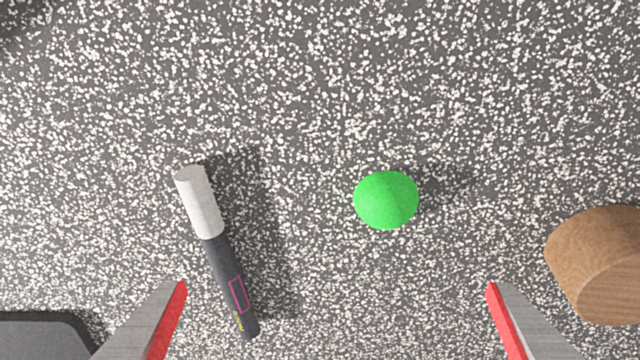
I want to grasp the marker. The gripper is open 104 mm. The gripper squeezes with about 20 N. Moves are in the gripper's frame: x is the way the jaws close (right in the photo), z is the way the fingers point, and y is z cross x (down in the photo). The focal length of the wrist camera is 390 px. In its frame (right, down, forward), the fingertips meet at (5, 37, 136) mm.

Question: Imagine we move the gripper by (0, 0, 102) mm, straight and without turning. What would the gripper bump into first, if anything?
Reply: The table
